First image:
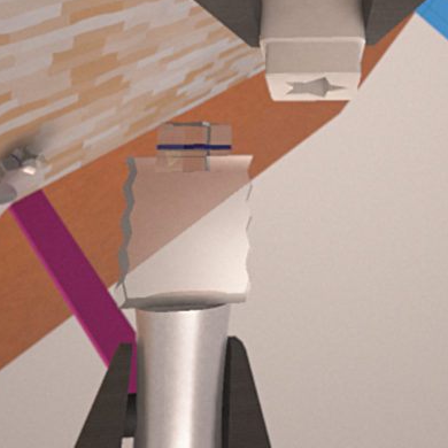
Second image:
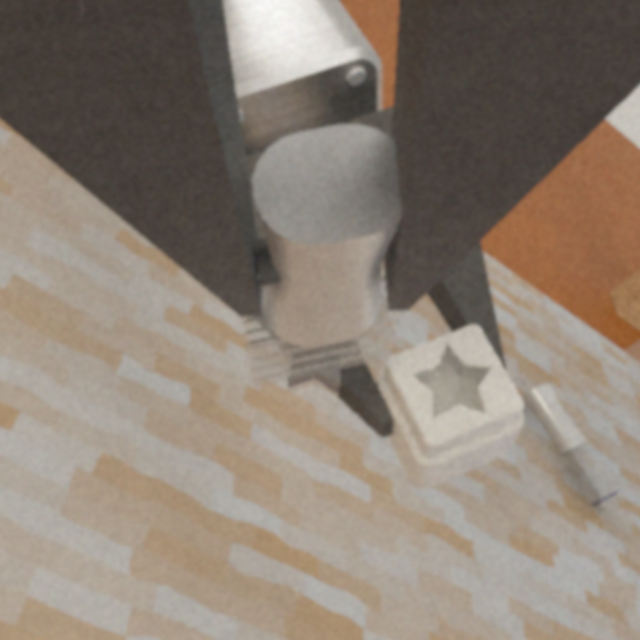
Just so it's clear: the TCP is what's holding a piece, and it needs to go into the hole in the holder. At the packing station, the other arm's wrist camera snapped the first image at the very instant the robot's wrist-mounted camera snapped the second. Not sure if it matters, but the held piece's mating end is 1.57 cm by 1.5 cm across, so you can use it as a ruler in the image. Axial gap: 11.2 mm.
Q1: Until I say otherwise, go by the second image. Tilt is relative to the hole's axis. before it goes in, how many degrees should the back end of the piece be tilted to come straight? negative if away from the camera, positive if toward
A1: -7°

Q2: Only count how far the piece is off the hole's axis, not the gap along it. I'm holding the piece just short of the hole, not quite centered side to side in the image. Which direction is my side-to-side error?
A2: Leftward.

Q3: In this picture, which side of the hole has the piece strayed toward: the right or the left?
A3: It has strayed toward the left.

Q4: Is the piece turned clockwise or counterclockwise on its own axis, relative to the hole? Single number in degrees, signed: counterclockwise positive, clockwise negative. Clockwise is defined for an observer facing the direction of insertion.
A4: -9

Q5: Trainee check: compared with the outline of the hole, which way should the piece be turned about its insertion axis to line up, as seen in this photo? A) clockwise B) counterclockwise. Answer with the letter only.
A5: B

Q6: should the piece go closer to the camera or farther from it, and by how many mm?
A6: farther from the camera, 4.3 mm

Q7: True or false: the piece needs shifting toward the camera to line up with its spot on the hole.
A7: False

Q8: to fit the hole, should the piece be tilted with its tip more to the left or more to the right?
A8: right

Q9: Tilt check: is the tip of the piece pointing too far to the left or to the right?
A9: left

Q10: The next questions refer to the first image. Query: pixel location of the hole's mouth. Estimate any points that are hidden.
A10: [313, 88]

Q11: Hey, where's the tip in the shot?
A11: [193, 124]

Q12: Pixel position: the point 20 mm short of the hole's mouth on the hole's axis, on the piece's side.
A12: [314, 171]

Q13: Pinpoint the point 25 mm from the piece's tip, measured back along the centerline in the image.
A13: [187, 248]

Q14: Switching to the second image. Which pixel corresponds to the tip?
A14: [315, 362]

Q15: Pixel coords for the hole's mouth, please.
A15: [453, 382]

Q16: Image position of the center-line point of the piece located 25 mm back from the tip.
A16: [319, 319]

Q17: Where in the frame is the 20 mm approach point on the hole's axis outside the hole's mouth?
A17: [466, 340]

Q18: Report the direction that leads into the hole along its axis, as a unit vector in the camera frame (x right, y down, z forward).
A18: [0.04, 0.49, 0.87]

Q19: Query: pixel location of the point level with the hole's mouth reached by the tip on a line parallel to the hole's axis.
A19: [316, 385]

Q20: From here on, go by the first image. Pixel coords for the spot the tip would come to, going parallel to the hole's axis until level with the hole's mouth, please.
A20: [198, 75]

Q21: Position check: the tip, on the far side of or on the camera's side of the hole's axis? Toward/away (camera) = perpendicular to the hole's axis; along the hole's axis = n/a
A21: Camera's side

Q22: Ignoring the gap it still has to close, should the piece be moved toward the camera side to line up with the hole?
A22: No
